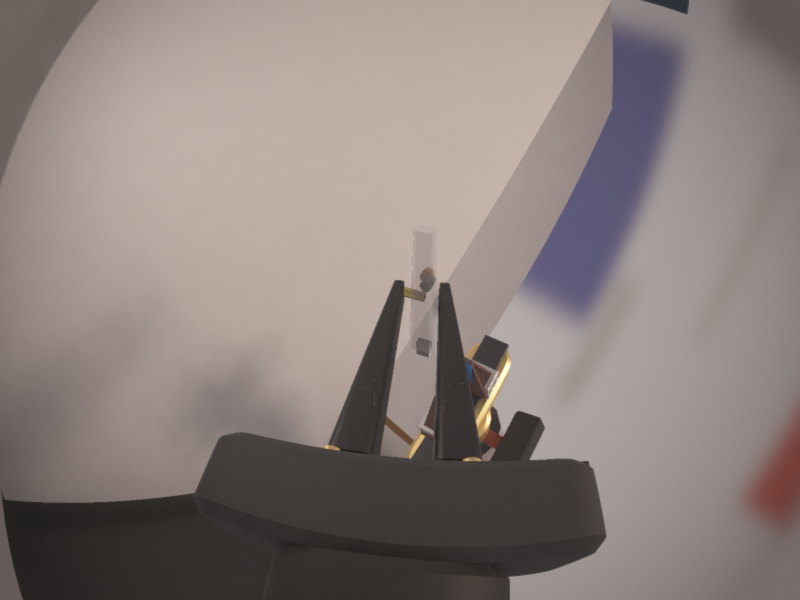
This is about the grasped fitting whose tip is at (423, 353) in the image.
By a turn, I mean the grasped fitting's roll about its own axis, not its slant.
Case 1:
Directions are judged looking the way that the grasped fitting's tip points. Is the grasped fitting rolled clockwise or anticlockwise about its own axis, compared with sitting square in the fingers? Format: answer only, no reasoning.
clockwise
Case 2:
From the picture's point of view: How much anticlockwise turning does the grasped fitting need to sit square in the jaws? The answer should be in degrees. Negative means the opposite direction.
20
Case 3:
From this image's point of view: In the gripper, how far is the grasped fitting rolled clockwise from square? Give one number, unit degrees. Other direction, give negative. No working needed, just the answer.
20
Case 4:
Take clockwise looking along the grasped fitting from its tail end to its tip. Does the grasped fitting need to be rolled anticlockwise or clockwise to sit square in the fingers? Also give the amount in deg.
anticlockwise, 20°
